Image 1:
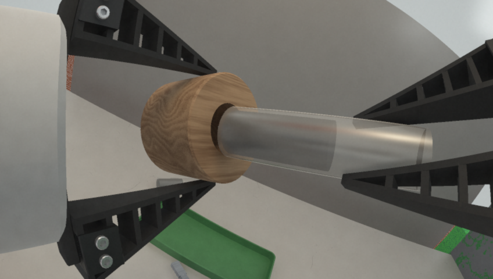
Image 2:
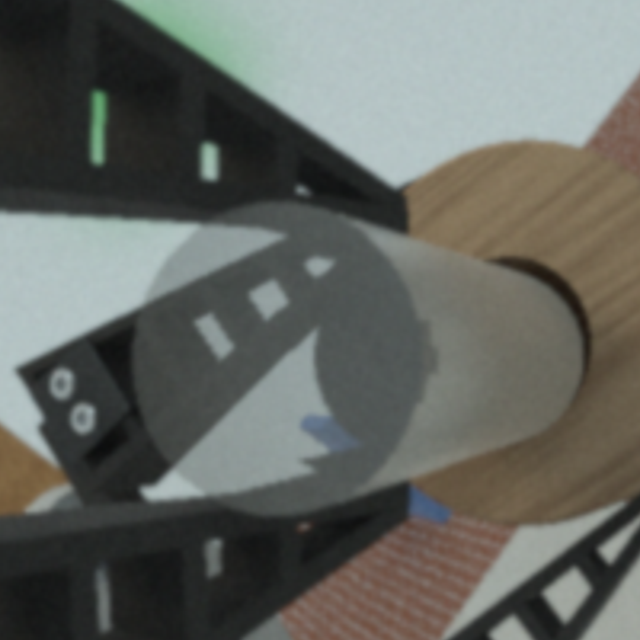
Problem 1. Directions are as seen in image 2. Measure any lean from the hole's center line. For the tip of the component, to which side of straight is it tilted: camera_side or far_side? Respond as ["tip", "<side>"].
["tip", "far_side"]

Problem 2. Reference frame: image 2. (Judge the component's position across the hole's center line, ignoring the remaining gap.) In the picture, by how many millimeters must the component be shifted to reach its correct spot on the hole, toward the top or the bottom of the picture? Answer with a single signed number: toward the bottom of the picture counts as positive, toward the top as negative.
-2 mm

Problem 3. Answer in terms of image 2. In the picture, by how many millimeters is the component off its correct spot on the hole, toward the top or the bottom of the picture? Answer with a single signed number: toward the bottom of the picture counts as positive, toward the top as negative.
+2 mm
